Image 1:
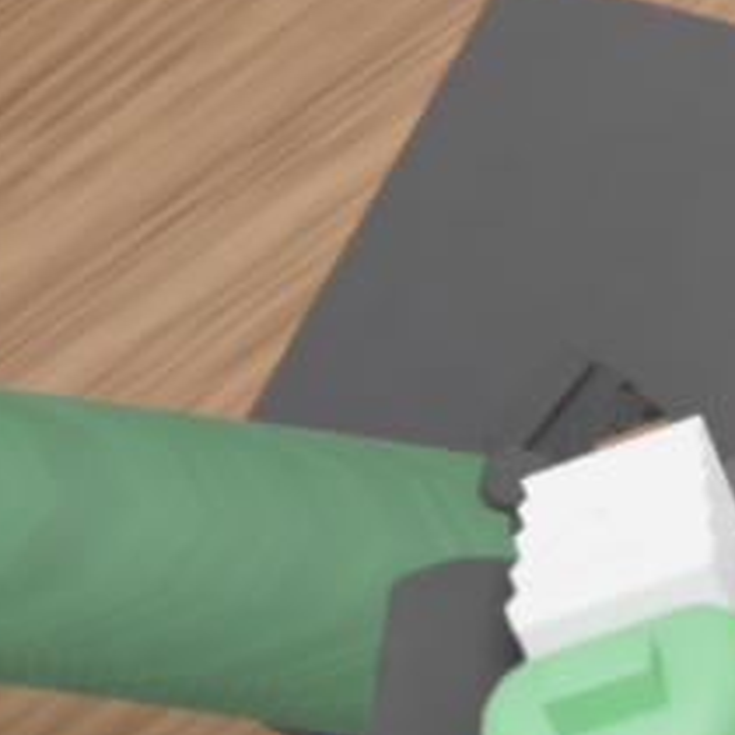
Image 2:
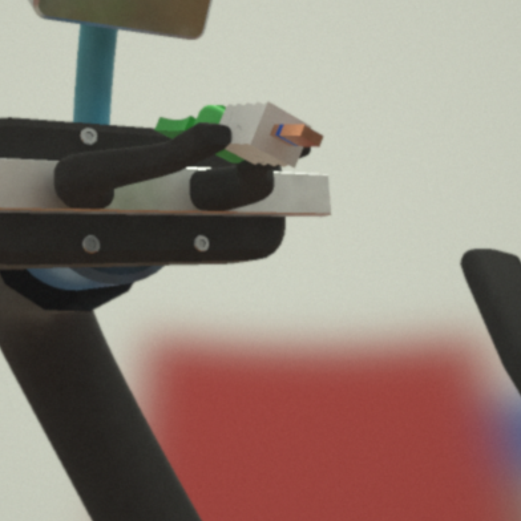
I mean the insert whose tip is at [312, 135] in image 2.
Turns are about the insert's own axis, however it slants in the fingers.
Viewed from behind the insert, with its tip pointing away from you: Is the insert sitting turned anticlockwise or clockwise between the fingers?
anticlockwise

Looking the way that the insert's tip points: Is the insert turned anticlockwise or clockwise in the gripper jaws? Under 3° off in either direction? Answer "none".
anticlockwise

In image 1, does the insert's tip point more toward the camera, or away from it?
away

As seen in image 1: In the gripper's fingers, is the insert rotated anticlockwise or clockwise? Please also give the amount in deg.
anticlockwise, 21.1°
